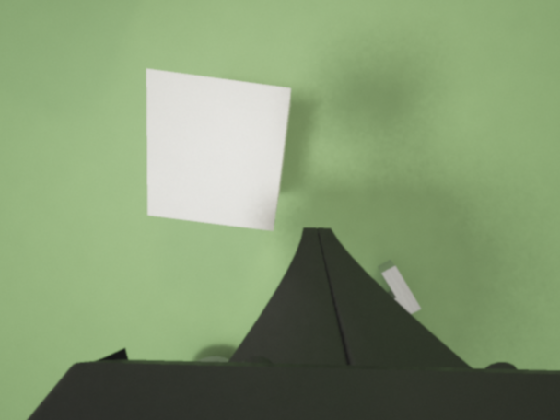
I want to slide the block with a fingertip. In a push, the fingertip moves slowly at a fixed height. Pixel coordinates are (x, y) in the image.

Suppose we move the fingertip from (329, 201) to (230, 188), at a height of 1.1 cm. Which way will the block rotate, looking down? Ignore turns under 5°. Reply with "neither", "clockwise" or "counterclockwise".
clockwise

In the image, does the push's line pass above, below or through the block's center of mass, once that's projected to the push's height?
Below it

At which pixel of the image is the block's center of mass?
(232, 149)

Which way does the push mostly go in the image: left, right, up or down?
left
